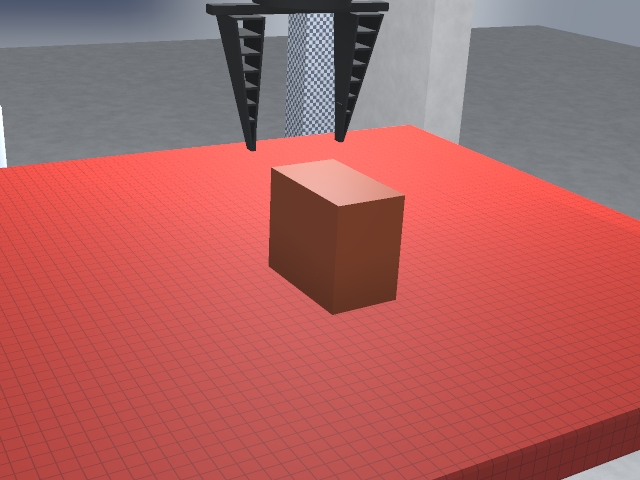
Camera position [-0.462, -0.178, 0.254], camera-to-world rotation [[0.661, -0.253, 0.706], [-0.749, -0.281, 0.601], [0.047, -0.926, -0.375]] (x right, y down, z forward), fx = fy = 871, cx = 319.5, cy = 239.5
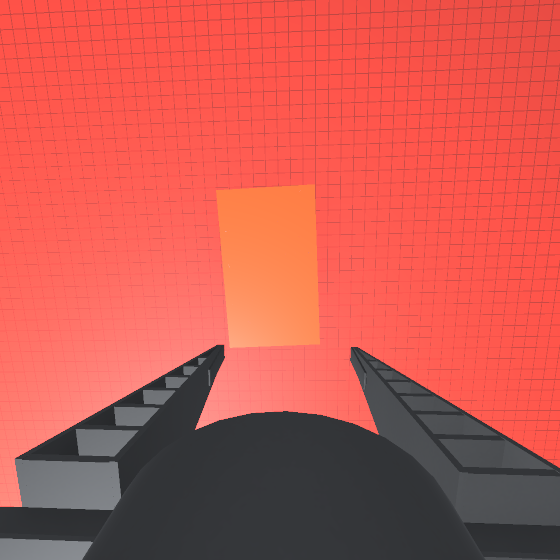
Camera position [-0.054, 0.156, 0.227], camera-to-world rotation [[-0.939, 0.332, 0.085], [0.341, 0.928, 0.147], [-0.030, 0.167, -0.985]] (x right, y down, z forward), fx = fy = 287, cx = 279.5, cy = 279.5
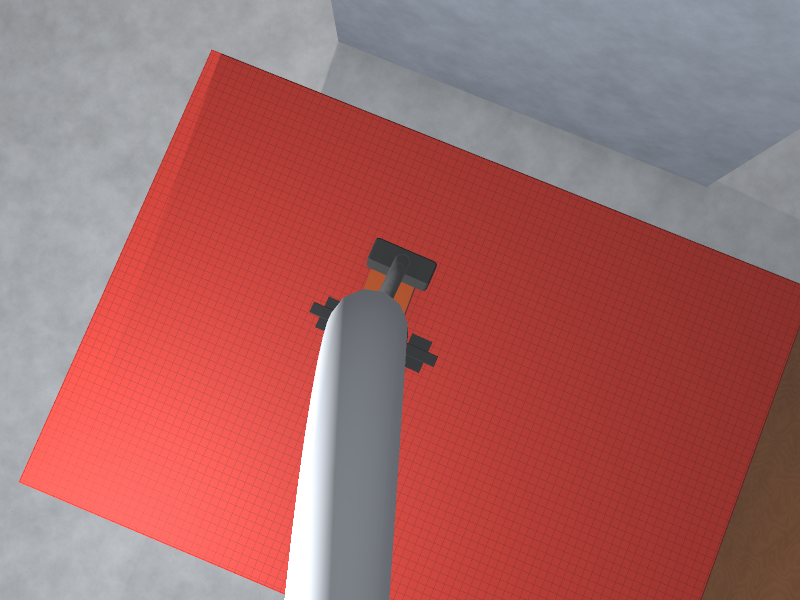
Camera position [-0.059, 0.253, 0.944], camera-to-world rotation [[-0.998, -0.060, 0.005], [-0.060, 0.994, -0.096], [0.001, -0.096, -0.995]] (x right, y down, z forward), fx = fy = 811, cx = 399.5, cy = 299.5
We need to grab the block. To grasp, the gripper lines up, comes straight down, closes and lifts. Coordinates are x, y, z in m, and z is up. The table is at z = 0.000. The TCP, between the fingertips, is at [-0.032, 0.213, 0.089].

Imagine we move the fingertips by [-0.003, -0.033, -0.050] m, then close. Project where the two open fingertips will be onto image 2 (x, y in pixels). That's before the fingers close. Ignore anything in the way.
[226, 275] and [322, 276]

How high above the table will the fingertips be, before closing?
0.038 m

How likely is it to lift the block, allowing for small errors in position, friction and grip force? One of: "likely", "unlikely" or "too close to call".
likely
